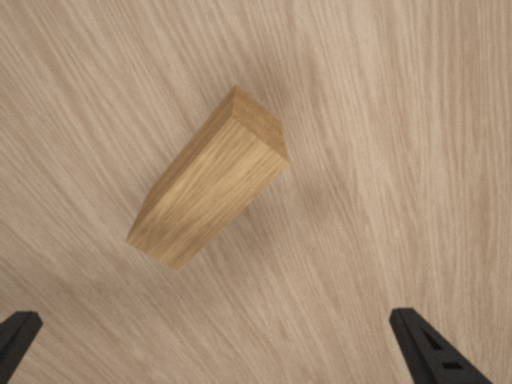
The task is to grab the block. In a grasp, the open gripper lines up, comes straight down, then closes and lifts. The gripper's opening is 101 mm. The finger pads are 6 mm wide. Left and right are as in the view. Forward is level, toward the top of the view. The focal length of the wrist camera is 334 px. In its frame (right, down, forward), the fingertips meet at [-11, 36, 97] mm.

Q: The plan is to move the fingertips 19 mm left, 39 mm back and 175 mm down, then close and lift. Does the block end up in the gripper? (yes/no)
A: yes

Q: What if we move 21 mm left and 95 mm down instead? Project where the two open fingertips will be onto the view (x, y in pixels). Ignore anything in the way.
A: [96, 164] and [287, 164]

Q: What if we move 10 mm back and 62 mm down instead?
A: [119, 216] and [338, 215]

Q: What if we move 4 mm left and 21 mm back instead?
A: [52, 359] and [365, 355]

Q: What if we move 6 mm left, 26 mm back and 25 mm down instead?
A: [82, 304] and [337, 302]

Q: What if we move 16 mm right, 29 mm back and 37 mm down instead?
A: [148, 288] and [382, 286]
